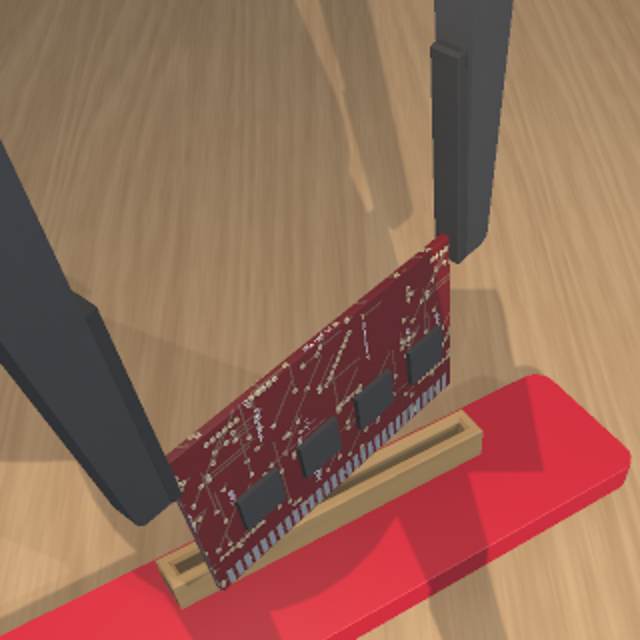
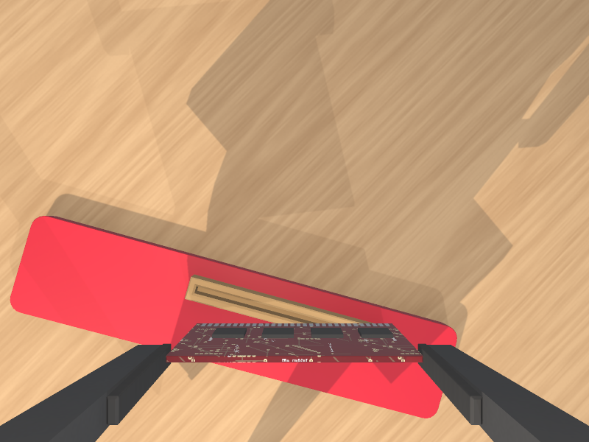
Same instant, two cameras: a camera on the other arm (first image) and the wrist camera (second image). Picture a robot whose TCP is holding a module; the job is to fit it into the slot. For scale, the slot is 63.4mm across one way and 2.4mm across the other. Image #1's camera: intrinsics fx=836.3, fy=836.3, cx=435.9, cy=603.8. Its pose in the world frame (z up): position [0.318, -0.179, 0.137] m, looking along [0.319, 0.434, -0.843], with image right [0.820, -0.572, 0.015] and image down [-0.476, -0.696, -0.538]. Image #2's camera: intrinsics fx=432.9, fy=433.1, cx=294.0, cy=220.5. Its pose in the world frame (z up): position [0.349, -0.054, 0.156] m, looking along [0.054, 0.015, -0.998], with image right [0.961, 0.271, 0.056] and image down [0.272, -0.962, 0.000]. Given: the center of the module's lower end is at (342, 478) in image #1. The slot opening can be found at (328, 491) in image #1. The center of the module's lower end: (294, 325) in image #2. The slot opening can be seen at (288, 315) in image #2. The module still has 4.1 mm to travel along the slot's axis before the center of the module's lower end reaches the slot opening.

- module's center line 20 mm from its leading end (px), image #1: (328, 402)
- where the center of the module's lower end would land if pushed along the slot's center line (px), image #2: (293, 322)
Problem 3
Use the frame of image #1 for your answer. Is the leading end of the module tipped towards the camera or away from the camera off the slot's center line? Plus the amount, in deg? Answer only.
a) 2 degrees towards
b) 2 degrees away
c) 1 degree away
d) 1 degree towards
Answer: b
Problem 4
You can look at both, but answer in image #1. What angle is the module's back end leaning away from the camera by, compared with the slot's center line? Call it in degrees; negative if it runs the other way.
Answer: -2
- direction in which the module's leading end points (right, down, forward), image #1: [0.02, 0.50, 0.86]
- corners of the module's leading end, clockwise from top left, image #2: (200, 323), (388, 323), (388, 328), (200, 328)
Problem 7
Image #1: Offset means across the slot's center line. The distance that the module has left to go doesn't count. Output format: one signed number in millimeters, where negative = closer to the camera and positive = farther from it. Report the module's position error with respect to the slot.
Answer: -0.7
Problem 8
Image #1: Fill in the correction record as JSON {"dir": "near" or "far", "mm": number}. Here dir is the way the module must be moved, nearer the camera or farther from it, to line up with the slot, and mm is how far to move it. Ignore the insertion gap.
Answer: {"dir": "far", "mm": 0.7}
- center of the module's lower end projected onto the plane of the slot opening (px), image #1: (344, 492)
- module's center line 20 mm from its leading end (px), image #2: (294, 343)
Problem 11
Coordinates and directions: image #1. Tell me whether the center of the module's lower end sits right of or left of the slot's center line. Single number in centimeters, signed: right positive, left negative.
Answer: 0.30
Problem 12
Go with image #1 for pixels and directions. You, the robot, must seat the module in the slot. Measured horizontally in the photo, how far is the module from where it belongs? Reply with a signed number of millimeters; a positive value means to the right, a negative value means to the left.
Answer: +3.0 mm
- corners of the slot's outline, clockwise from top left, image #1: (174, 562), (457, 420), (464, 428), (180, 571)
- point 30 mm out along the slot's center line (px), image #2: (293, 340)
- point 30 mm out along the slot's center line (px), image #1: (310, 369)
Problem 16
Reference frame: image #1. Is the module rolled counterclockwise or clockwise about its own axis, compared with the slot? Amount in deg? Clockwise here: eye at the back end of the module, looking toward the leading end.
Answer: 16 degrees counterclockwise
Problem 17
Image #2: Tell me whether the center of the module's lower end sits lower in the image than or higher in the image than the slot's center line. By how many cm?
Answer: 0.25 cm lower
